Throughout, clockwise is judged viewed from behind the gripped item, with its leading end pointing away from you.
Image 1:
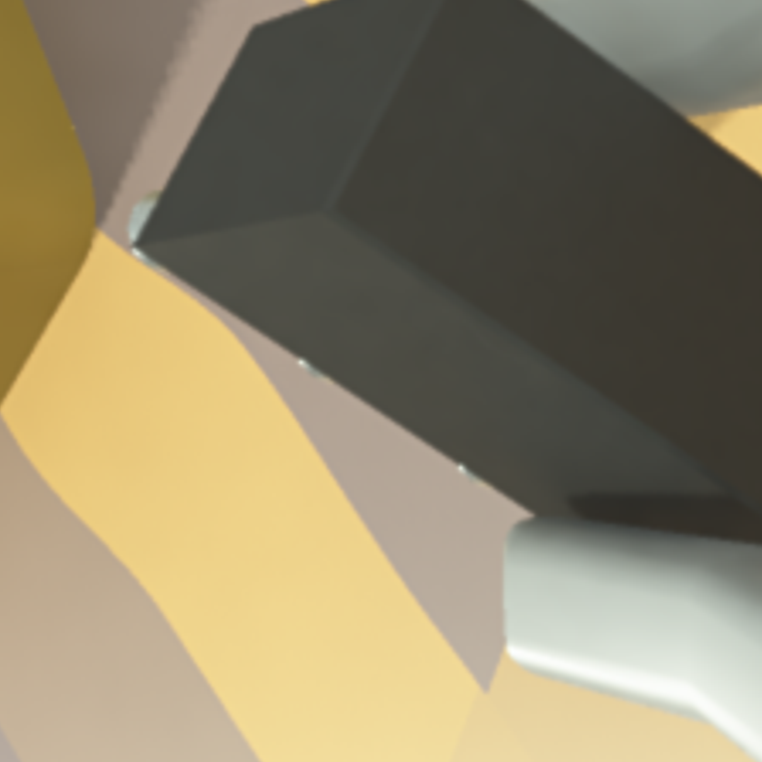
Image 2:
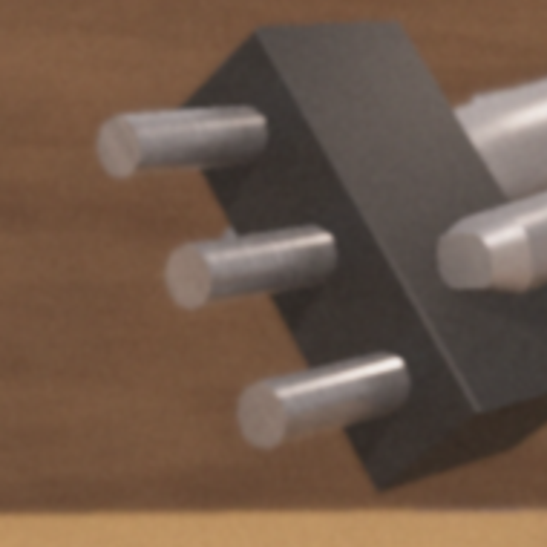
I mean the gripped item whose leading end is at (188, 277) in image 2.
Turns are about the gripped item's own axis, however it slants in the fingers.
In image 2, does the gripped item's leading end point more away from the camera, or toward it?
toward

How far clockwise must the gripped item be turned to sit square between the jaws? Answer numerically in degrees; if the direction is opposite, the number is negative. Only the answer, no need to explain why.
-32
